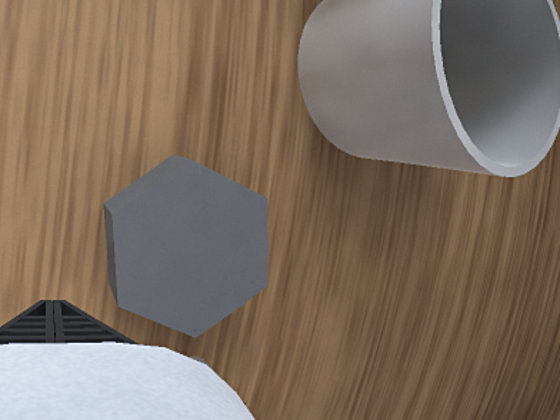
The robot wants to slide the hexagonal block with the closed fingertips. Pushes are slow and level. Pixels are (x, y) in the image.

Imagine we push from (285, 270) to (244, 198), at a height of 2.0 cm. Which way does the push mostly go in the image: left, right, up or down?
up

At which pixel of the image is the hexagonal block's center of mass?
(185, 244)

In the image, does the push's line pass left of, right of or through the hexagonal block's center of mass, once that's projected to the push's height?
Right of it

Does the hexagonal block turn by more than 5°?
Yes.
